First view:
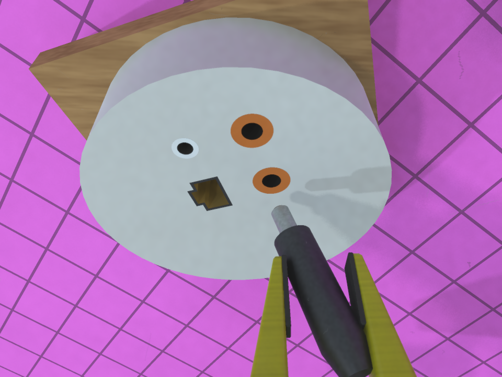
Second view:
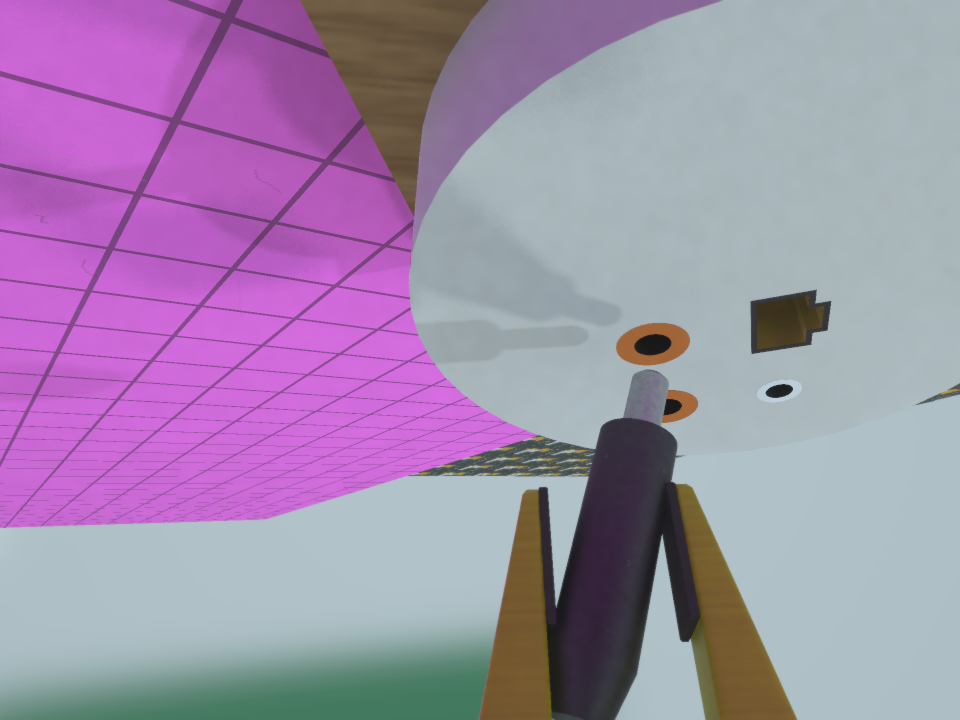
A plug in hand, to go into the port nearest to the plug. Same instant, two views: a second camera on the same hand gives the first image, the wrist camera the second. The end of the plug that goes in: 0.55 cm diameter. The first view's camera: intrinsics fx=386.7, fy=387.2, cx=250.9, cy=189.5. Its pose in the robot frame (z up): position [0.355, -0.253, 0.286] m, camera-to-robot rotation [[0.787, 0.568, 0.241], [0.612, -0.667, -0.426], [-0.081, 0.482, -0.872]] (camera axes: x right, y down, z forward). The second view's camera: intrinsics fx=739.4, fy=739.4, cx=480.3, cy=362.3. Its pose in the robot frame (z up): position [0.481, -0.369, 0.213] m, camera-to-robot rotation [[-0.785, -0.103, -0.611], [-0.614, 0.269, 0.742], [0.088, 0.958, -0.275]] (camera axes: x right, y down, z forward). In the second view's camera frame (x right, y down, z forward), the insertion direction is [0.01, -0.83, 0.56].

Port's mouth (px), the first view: (271, 180)
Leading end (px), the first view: (278, 209)
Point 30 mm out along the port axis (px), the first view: (277, 265)
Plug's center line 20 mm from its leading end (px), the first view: (305, 264)
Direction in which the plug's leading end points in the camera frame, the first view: [-0.30, -0.69, 0.66]
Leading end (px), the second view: (651, 377)
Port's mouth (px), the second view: (652, 344)
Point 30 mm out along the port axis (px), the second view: (679, 521)
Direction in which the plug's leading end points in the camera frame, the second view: [0.29, -0.80, 0.53]
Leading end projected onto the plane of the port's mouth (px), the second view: (644, 331)
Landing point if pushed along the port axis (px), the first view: (277, 188)

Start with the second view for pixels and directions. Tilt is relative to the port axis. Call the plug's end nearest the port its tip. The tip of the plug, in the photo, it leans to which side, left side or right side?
right

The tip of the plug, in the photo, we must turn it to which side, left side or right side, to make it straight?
left

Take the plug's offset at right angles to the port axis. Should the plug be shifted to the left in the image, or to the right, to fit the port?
It should be shifted to the right.

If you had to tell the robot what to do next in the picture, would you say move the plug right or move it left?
I'd say move it right.

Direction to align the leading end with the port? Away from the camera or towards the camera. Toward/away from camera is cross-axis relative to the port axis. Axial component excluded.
Away

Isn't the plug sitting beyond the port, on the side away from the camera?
No

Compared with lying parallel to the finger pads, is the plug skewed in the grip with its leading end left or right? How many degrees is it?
Right, 17.6 degrees
